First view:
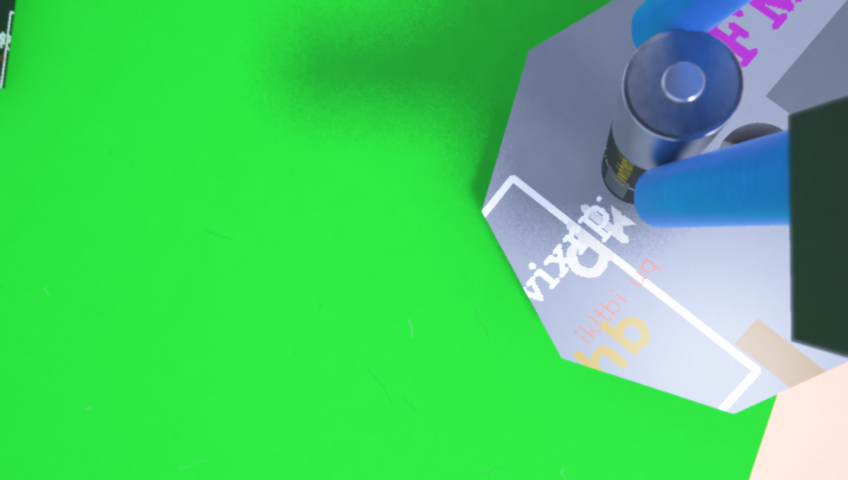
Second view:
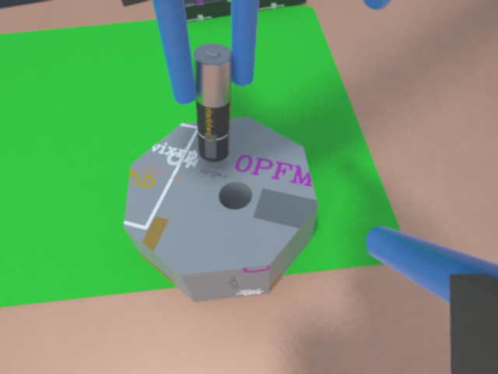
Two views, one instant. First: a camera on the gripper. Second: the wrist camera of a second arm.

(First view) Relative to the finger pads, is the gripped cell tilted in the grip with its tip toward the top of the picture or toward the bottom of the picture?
down
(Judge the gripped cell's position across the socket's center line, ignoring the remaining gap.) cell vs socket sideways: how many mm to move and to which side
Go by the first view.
29.4 mm, right
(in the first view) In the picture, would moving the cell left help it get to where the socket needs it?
No
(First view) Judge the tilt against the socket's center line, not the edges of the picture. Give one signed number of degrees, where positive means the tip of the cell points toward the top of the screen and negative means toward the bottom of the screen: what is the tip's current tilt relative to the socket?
-7
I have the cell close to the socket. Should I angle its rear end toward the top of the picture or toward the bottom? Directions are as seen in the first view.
Bottom
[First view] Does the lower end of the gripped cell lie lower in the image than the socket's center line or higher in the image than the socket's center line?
lower
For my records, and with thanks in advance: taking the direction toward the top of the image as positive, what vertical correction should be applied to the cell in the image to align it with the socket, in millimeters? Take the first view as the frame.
+2.0 mm
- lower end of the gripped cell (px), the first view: (639, 168)
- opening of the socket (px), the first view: (757, 161)
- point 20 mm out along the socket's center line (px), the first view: (781, 152)
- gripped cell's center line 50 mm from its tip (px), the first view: (668, 111)
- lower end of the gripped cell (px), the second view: (213, 151)
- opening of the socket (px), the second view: (235, 195)
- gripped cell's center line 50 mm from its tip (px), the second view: (213, 80)
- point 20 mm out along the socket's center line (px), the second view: (232, 174)
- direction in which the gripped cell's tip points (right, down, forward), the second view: [-0.07, 0.62, 0.78]
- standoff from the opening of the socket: 8.7 mm
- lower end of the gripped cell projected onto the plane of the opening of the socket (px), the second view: (215, 160)
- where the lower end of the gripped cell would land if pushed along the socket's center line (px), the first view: (635, 171)
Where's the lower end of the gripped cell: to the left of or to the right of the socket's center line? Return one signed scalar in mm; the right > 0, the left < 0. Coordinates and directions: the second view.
-8.6
